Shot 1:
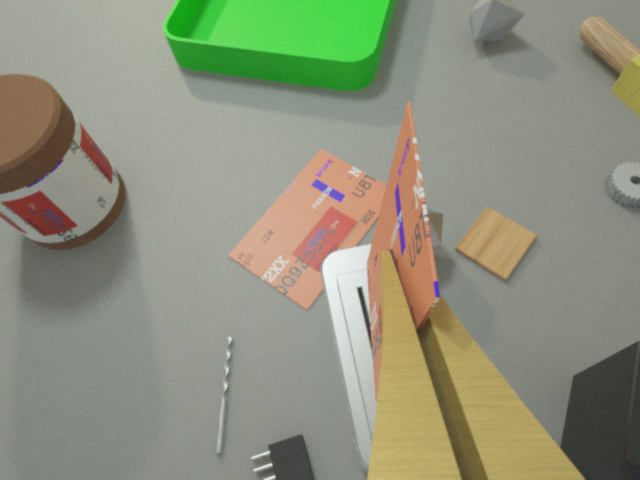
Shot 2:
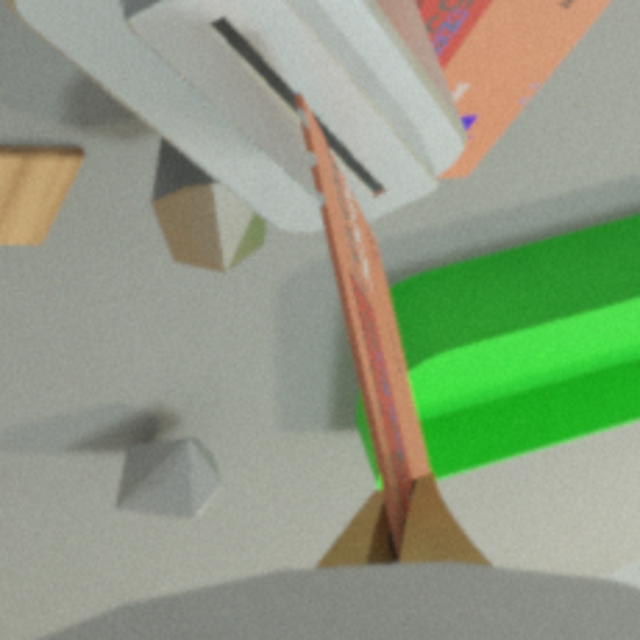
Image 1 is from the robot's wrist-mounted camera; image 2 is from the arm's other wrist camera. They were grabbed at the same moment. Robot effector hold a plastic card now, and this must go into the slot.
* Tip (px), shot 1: [371, 327]
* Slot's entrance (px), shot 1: [375, 354]
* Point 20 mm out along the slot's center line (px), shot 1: [376, 339]
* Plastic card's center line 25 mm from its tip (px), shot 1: [381, 299]
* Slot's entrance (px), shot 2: [309, 120]
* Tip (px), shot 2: [340, 176]
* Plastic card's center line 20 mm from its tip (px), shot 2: [371, 311]
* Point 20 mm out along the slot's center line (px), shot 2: [355, 250]
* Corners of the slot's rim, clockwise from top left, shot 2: [212, 28], [225, 21], [383, 189], [373, 195]
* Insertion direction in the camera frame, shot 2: [-0.32, -0.91, 0.27]
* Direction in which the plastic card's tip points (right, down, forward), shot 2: [-0.22, -0.96, 0.19]
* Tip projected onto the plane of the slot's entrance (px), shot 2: [330, 148]
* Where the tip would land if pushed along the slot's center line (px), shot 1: [371, 331]
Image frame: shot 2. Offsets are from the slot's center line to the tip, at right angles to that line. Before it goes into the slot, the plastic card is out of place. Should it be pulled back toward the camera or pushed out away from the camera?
Pulled back
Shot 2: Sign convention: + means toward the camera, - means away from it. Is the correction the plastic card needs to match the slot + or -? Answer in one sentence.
The correction is +.
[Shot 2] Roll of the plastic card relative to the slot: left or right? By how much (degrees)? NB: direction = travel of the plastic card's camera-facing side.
Right, 10 deg
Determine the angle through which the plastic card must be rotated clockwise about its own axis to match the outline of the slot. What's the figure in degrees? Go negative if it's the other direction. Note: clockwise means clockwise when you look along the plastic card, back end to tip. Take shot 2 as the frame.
-10
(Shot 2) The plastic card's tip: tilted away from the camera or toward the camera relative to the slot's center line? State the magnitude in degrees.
Toward, 4 deg
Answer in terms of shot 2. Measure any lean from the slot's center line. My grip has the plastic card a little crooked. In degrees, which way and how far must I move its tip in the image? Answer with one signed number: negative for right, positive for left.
6°
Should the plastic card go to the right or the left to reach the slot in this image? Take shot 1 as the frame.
The right
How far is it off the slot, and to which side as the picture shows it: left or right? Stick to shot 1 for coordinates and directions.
2 mm to the left
